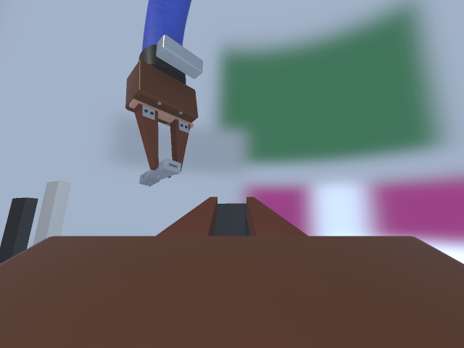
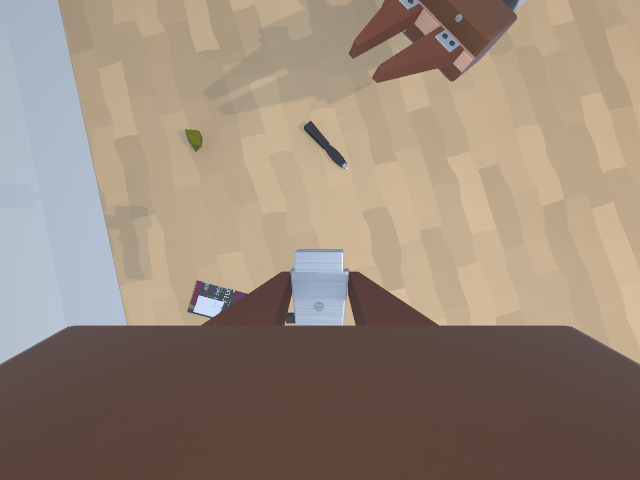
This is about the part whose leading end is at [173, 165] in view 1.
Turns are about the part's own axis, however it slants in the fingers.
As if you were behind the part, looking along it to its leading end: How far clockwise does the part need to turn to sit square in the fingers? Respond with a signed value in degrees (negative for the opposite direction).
4.4
